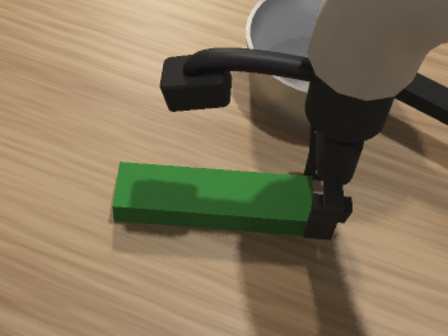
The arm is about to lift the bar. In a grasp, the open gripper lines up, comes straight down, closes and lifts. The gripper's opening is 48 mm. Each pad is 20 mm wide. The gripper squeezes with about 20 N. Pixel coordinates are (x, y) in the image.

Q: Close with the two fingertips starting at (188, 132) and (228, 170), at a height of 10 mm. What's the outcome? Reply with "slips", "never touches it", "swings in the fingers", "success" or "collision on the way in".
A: collision on the way in
